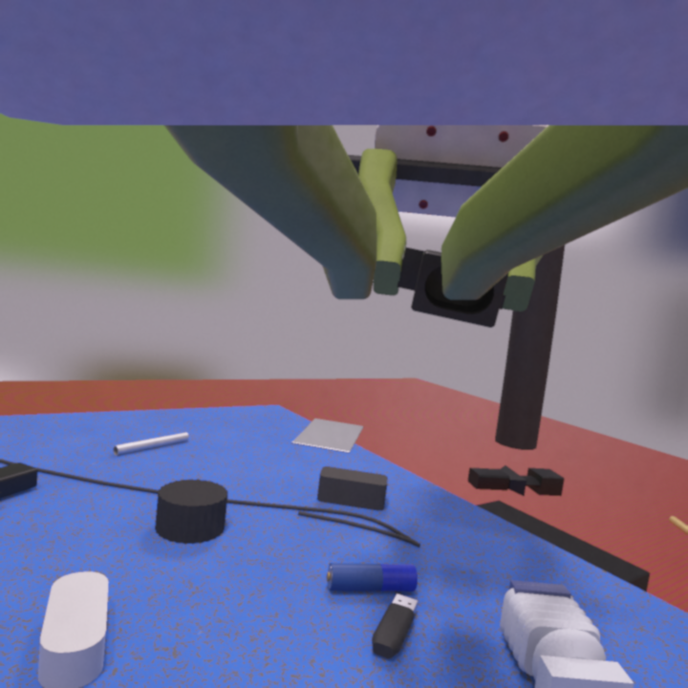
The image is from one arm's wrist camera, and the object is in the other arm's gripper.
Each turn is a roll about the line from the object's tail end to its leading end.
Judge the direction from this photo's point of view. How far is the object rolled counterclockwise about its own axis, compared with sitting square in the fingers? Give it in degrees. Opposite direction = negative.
-5
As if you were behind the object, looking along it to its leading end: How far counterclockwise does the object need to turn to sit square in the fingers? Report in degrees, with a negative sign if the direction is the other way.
-5
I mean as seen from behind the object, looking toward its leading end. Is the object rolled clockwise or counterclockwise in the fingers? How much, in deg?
5 degrees counterclockwise
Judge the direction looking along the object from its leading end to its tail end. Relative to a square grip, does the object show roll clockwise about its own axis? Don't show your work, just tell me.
Yes
